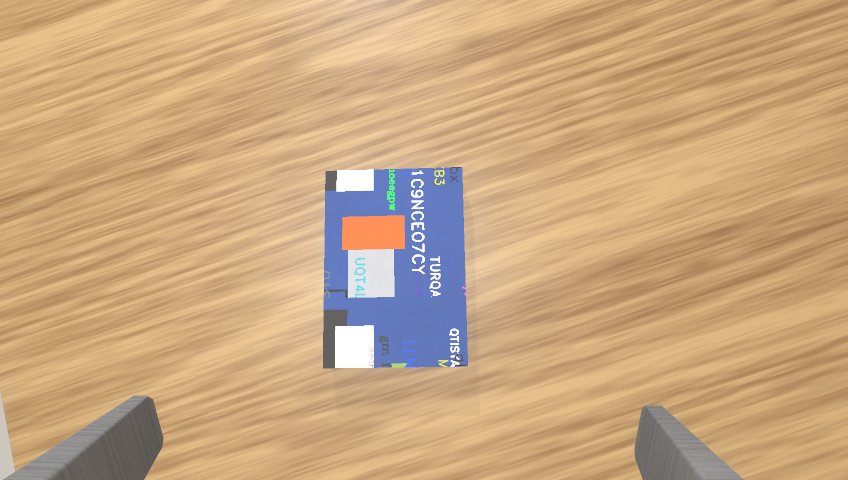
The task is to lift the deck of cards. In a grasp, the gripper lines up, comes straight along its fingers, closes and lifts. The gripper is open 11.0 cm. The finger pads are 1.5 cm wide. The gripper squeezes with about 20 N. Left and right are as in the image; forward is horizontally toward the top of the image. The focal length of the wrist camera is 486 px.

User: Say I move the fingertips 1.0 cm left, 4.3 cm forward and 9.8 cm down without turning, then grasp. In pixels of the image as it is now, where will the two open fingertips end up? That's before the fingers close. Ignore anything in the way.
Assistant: [272, 269] and [519, 271]

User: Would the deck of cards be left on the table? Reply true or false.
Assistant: false

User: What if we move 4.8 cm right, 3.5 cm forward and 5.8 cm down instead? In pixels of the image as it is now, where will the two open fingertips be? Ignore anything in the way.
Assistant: [392, 281] and [707, 284]

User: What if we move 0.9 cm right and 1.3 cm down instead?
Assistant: [221, 408] and [655, 417]

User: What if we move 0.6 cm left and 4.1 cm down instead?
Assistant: [217, 390] and [567, 396]
